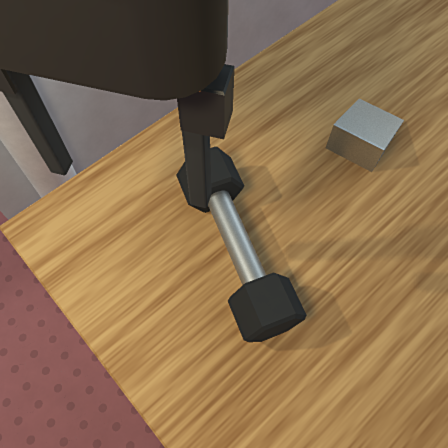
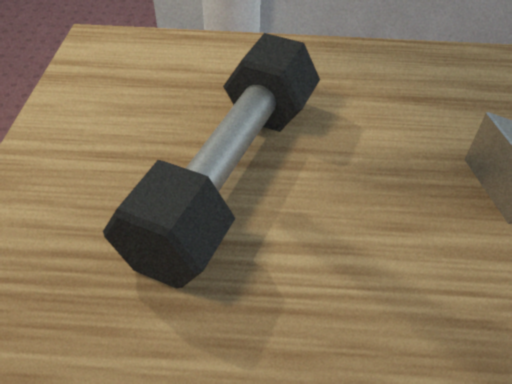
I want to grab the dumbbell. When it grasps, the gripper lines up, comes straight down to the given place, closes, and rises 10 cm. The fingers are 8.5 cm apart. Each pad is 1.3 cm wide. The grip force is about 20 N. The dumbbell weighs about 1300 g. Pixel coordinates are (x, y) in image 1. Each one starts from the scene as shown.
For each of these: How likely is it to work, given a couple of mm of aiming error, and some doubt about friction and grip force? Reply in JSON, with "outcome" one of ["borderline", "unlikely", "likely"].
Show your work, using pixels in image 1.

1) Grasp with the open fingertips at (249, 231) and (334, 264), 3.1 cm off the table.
Way in: a finger hits the dumbbell at (237, 229).
Answer: {"outcome": "unlikely"}

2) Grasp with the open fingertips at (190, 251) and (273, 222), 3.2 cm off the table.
Way in: clear.
The fingers overlap it by 0.6 cm from their tips.
They meet a corner or a slope.
That's too steep for friction to hold.
Answer: {"outcome": "unlikely"}
